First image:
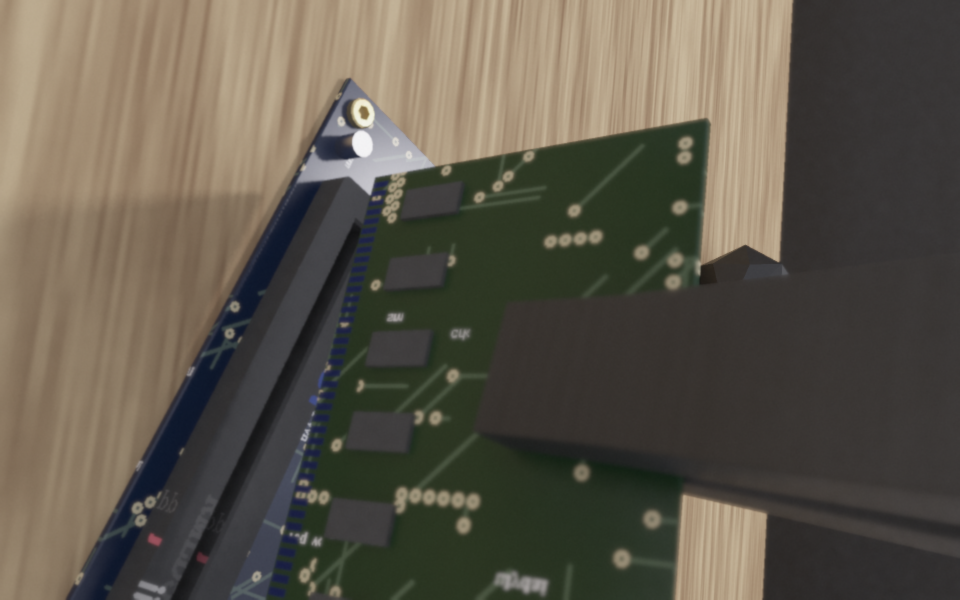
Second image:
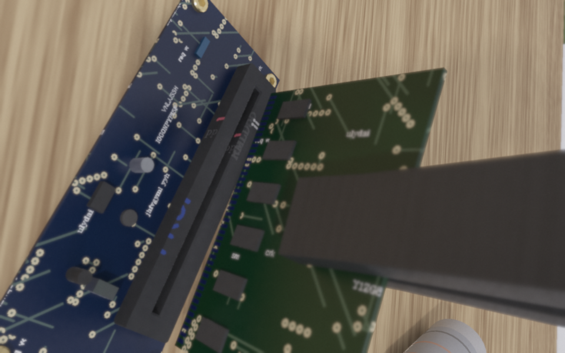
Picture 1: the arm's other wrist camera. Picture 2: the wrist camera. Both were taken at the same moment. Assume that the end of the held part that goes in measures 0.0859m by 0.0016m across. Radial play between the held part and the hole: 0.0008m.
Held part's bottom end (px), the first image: x=322, y=391
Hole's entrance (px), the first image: x=265, y=425
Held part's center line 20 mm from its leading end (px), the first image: x=413, y=392
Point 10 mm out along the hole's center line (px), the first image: x=299, y=431
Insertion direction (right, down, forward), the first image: [-0.75, 0.01, 0.66]
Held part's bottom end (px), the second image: x=227, y=211
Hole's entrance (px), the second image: x=213, y=189
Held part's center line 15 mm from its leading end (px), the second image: x=256, y=216
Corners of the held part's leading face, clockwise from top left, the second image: x=268, y=98, x=272, y=100, x=181, y=339, x=176, y=338
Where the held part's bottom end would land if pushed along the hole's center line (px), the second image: x=204, y=209
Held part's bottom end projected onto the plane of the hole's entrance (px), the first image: x=283, y=386

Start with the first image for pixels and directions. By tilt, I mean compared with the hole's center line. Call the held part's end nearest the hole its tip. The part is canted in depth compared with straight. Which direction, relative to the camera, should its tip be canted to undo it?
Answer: Away from the camera

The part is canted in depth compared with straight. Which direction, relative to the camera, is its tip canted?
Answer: Toward the camera

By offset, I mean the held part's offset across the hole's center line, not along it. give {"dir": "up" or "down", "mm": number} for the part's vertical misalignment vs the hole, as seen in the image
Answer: {"dir": "up", "mm": 7.3}

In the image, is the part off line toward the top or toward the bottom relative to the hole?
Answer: Toward the top

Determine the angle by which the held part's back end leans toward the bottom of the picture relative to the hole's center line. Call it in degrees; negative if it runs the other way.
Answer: -5

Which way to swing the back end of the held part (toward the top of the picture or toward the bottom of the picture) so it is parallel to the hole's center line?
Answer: Down

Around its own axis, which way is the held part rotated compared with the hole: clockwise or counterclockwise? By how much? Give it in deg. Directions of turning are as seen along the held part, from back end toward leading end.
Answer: 8 degrees counterclockwise

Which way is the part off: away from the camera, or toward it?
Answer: away

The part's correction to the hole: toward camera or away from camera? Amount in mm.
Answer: Toward camera, 2.2 mm.

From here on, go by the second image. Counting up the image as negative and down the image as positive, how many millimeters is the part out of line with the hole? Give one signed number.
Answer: +6.9 mm

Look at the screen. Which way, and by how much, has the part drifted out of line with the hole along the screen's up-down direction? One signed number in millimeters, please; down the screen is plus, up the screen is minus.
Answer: +6.9 mm
